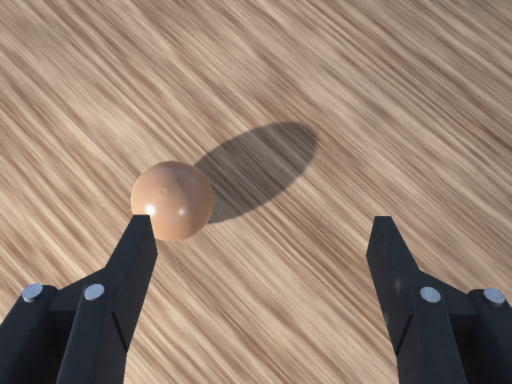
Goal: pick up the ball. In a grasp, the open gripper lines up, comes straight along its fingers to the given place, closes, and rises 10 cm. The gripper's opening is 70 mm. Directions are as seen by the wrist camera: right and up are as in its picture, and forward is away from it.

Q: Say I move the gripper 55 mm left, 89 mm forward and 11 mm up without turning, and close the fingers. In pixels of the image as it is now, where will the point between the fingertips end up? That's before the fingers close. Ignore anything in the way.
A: [158, 198]

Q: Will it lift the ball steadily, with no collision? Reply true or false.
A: false
